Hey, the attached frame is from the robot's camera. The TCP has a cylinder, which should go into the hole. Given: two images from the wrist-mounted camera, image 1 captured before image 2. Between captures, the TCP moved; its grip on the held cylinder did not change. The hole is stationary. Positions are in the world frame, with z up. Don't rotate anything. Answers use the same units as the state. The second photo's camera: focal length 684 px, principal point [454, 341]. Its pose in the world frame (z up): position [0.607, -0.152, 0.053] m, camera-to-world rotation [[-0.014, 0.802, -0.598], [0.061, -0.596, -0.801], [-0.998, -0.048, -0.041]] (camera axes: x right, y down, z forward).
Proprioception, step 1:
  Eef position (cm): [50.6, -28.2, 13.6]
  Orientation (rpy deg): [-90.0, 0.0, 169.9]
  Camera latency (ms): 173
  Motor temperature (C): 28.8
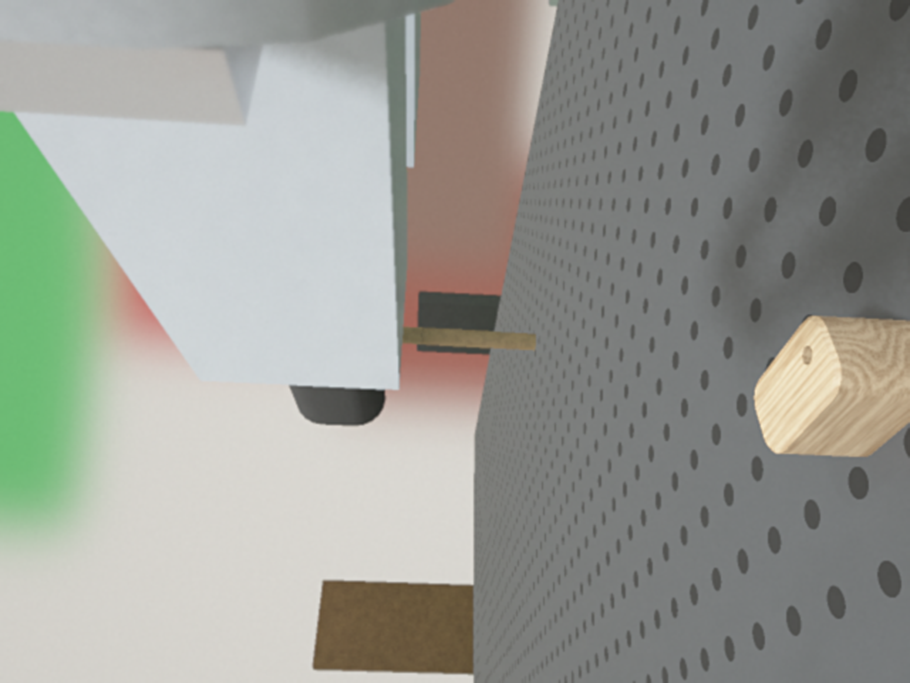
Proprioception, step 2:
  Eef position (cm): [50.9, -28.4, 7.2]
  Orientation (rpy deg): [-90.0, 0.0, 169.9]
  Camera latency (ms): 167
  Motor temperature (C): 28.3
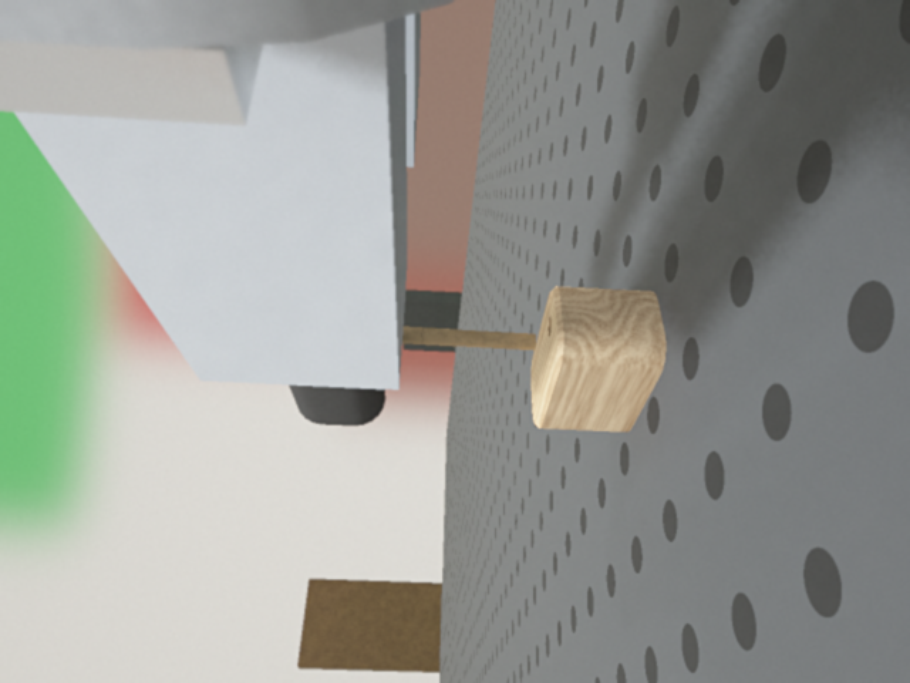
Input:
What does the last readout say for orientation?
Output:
[-90.0, 0.0, 169.9]
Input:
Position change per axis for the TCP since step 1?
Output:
[0.3, -0.2, -6.4]
